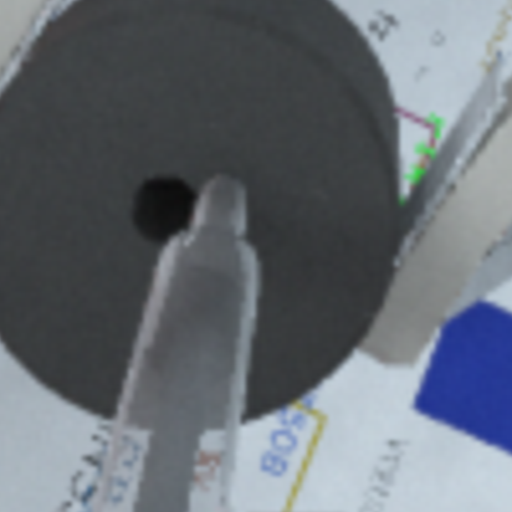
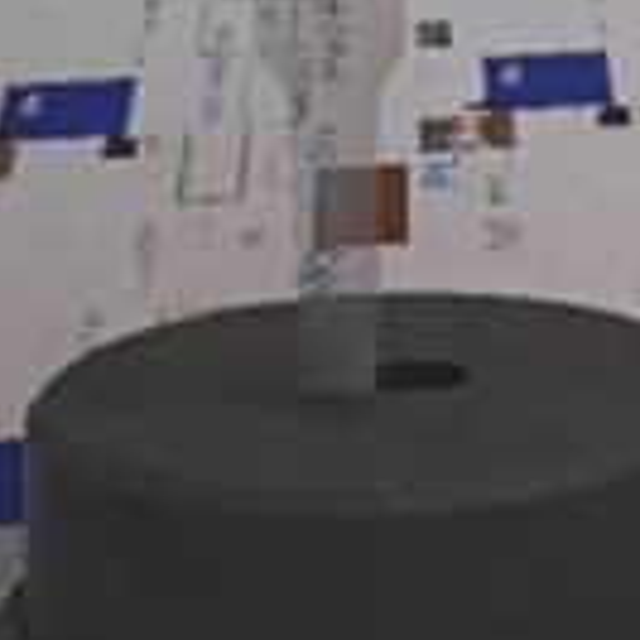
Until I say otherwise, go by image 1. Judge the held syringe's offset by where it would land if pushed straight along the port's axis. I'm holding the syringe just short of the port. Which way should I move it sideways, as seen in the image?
Left.

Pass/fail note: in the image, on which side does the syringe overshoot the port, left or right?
Right

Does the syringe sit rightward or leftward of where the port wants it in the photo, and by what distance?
Rightward, 5.3 mm

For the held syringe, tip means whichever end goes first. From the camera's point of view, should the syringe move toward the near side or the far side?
Toward the far side.
